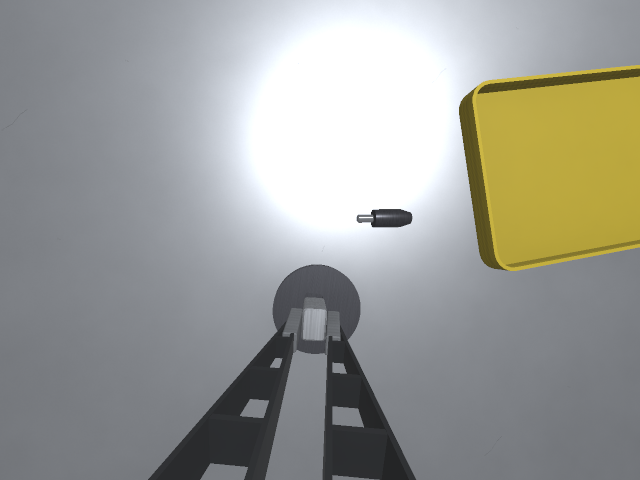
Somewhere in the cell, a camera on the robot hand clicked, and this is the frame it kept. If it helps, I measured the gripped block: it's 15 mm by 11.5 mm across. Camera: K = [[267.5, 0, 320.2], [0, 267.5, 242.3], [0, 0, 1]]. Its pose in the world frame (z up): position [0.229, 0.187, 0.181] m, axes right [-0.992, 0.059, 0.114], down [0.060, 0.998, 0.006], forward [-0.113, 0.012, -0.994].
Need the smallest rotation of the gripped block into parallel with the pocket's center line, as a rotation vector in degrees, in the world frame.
[0, -4, 0]
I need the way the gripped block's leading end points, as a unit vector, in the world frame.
[-0.08, 0.00, -1.00]
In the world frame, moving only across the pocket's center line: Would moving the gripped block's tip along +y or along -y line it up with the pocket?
+y
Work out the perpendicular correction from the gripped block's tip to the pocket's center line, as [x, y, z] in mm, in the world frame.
[-1.1, 2.5, 0.0]
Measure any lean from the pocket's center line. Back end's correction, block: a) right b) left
a
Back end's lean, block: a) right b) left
b
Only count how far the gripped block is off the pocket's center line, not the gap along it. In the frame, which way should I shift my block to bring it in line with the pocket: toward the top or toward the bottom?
bottom
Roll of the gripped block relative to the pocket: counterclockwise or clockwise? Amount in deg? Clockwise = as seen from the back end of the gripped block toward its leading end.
4 degrees counterclockwise
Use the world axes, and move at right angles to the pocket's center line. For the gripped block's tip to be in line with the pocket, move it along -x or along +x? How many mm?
1.1 mm -x
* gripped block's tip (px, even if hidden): [313, 310]
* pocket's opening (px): [312, 305]
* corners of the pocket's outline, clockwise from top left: [304, 292], [323, 294], [320, 318], [301, 316]
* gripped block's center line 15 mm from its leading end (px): [313, 318]
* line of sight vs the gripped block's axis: 15 degrees
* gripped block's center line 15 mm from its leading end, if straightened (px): [316, 318]
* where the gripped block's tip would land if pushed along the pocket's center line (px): [310, 301]
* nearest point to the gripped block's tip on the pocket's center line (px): [315, 314]
